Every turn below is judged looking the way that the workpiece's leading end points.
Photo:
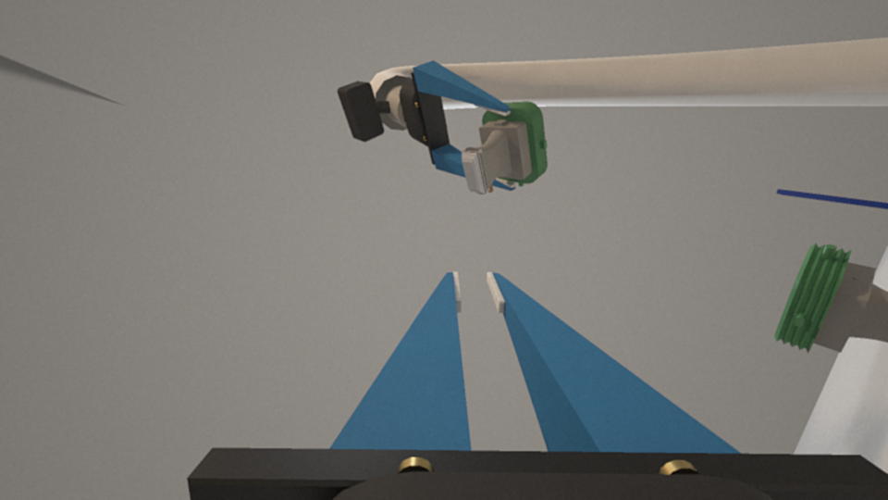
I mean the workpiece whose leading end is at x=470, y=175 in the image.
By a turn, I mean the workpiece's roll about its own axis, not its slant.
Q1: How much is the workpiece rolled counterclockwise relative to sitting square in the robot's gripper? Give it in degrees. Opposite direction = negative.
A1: -6
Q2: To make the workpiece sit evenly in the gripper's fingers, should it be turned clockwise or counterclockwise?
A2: Counterclockwise
